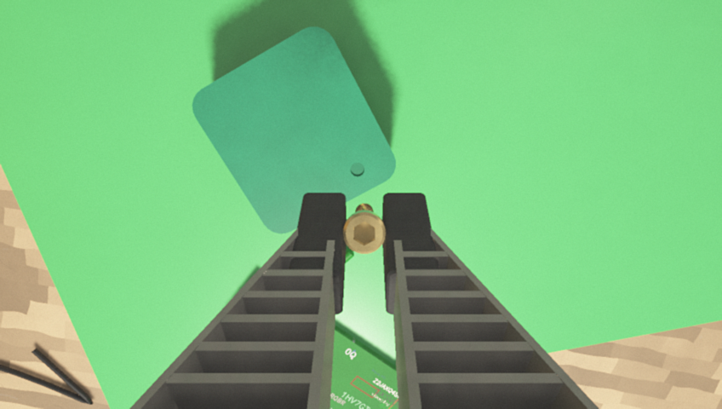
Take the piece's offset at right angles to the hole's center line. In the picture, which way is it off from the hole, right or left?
right
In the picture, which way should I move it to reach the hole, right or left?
left
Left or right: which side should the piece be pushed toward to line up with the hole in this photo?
left
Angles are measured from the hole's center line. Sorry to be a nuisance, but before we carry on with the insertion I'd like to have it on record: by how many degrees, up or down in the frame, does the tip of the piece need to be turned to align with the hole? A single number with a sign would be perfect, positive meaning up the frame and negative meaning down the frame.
+11°
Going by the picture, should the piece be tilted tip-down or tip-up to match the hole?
tip-up
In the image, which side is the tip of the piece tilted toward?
Right
